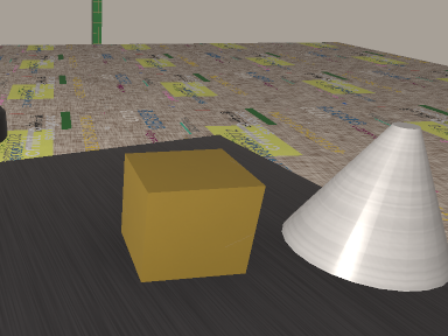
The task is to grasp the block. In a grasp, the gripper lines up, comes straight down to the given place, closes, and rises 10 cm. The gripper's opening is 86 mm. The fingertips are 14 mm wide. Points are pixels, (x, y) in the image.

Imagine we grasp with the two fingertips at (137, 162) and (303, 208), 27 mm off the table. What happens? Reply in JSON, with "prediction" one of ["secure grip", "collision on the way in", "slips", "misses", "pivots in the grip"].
{"prediction": "slips"}
